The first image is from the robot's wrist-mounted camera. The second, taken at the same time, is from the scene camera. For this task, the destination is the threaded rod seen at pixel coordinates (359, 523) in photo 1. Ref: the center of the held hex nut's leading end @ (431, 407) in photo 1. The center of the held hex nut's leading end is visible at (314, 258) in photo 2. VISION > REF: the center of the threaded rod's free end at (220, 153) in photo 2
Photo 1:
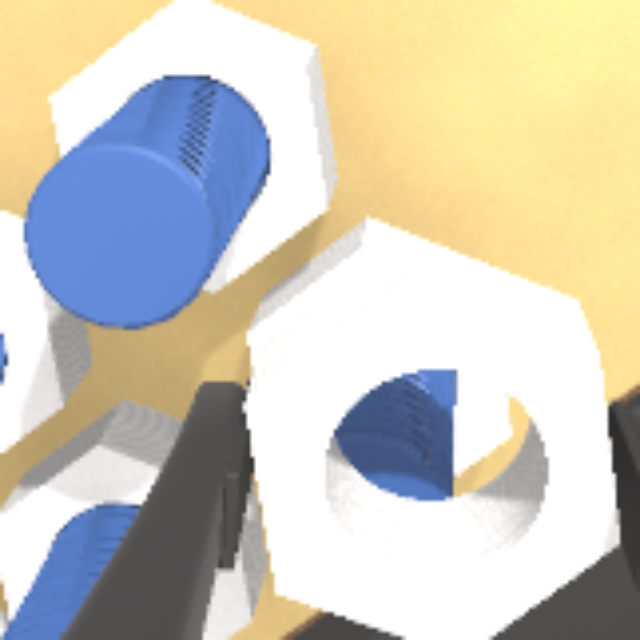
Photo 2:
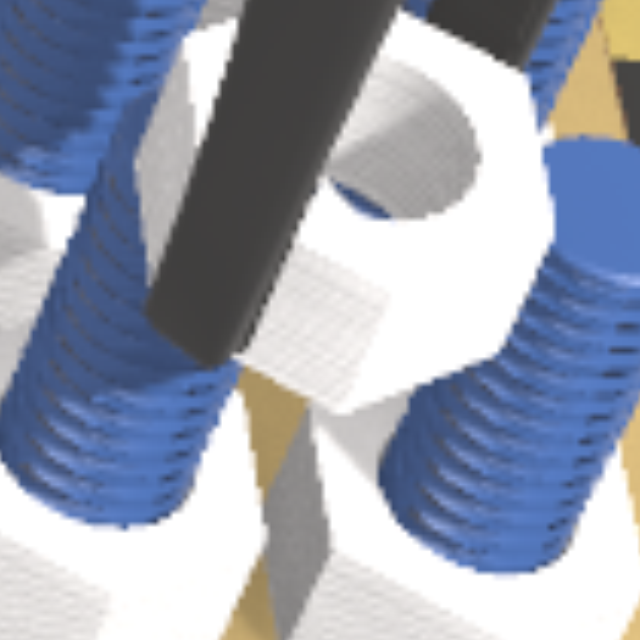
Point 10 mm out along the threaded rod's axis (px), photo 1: (352, 567)
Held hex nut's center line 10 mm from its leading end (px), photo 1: (434, 445)
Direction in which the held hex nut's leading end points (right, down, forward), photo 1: [-0.07, -0.22, 0.97]
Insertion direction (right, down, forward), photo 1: [-0.02, -0.23, 0.97]
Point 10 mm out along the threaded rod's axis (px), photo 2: (253, 76)
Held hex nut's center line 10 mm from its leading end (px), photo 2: (346, 185)
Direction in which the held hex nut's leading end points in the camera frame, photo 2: [-0.23, 0.67, 0.70]
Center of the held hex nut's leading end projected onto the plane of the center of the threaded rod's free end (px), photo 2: (306, 276)
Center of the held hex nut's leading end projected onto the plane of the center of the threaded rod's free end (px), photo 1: (431, 398)
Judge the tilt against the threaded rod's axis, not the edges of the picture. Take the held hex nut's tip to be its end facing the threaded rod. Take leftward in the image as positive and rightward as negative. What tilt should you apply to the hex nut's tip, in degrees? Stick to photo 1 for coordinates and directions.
-3.0°
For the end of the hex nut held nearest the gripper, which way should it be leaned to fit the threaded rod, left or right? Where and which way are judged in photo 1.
left
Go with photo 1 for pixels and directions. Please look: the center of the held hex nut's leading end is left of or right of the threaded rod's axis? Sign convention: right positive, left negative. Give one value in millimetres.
6.0
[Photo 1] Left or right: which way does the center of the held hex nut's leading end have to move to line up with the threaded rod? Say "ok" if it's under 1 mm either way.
Left
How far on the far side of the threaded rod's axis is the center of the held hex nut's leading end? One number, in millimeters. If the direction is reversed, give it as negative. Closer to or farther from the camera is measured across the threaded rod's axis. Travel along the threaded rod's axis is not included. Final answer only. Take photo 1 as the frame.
-14.6
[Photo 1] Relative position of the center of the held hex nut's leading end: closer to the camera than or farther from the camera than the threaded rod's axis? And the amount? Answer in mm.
14.6 mm closer
